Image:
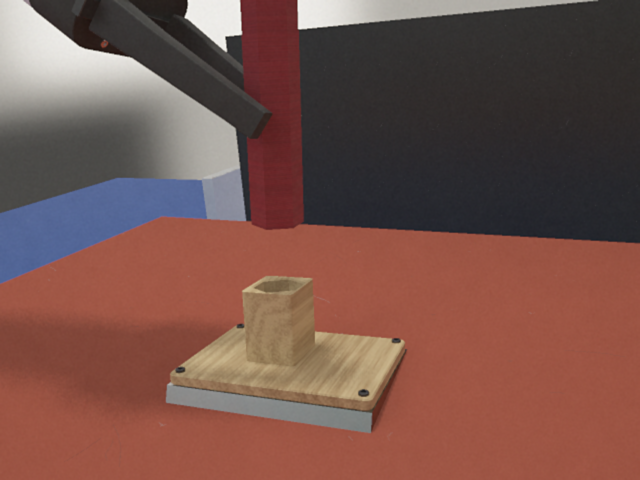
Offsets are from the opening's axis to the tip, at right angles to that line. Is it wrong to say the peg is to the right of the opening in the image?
No
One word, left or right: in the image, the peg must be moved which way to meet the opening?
left
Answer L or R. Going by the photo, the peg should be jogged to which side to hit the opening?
L
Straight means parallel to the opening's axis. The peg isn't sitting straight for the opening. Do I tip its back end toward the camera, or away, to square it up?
Away
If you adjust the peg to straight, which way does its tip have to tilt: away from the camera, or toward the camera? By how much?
Toward the camera, 5.7 degrees
